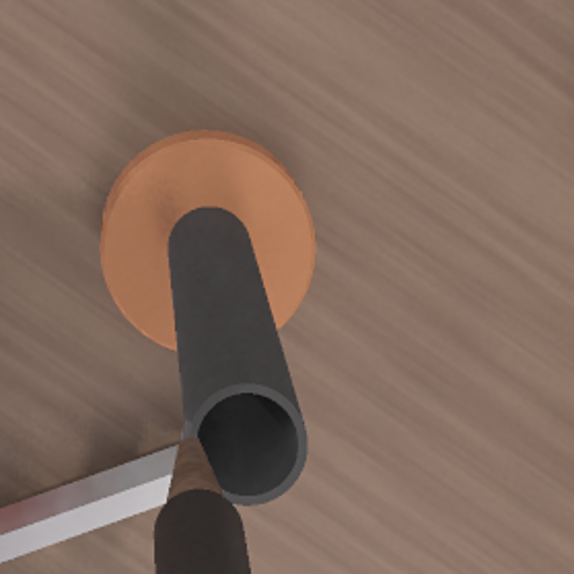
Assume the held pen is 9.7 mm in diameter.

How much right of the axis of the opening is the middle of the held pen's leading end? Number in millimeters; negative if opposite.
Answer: -7
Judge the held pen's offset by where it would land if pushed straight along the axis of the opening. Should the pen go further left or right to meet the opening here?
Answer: right
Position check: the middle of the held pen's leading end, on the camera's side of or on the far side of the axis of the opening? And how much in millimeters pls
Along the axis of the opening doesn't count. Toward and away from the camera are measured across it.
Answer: Camera's side, 6 mm
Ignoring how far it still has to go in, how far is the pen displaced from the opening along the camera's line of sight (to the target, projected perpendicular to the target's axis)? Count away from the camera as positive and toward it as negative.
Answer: -6 mm
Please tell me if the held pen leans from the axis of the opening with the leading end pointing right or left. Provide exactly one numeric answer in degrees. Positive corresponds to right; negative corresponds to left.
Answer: 0.0
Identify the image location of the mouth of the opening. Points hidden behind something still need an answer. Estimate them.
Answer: (247, 444)
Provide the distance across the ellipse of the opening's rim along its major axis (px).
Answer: 103 px
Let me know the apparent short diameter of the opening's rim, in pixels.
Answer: 101 px
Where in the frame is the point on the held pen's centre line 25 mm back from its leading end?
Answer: (202, 565)
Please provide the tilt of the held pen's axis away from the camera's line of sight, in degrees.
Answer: 29.9°
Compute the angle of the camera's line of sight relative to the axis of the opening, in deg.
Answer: 31.0°
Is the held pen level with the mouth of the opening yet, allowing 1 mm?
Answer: No
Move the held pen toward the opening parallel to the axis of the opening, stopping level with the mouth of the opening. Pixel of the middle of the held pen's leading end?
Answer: (185, 408)
